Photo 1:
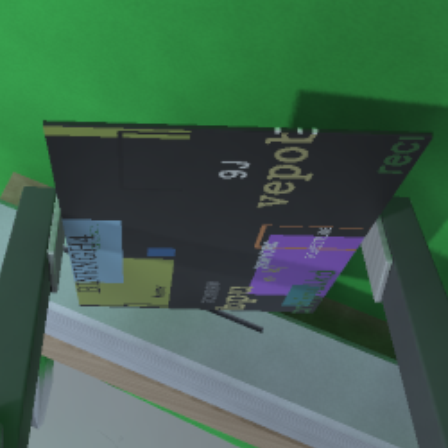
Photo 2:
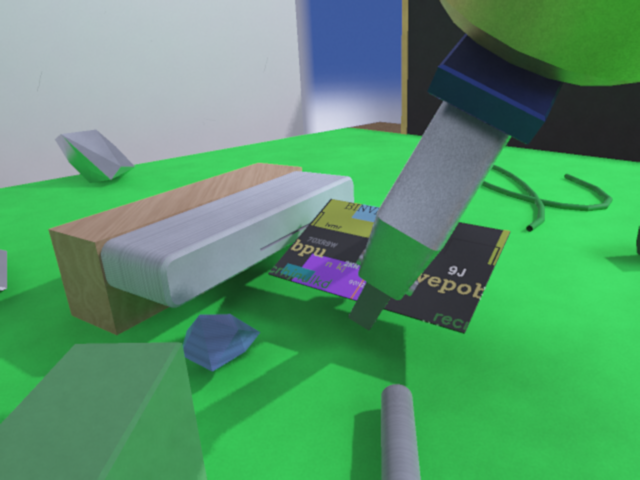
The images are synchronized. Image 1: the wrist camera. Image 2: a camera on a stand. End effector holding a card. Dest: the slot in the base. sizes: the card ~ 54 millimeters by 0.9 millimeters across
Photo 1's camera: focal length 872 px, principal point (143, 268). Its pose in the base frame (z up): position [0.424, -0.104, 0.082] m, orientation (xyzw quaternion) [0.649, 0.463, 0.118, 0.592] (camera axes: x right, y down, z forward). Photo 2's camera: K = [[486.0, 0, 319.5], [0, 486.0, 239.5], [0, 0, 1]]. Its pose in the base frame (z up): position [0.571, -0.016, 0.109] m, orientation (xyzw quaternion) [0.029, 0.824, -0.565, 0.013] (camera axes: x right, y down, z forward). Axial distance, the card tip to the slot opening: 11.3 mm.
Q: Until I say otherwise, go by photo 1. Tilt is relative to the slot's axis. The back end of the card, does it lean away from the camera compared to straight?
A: Yes
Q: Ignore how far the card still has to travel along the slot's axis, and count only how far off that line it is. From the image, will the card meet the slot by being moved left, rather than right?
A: Yes
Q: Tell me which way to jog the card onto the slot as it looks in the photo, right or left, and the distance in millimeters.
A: Left, 9 millimeters
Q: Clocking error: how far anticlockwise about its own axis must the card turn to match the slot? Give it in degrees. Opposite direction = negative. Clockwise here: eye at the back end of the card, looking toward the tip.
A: -22
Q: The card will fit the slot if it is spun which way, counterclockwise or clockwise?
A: clockwise
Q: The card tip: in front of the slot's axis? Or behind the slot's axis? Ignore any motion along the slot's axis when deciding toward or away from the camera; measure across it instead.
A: In front
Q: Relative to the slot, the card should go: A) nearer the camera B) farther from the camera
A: B
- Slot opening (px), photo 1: (159, 288)
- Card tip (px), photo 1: (196, 307)
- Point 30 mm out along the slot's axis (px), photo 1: (161, 249)
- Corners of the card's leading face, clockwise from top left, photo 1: (85, 302), (306, 309), (306, 312), (85, 306)
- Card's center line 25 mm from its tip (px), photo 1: (204, 272)
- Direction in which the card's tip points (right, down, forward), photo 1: [-0.01, 0.33, 0.94]
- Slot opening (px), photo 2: (296, 231)
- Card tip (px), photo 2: (301, 234)
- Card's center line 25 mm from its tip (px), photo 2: (347, 245)
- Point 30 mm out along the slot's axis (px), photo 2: (348, 241)
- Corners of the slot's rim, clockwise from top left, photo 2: (261, 248), (325, 214), (325, 217), (261, 251)
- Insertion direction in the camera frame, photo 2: [-0.83, -0.16, 0.54]
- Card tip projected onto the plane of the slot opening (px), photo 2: (282, 230)
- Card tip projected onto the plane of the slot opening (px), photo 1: (193, 319)
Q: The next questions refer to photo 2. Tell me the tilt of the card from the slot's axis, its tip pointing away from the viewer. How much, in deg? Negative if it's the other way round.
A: -1
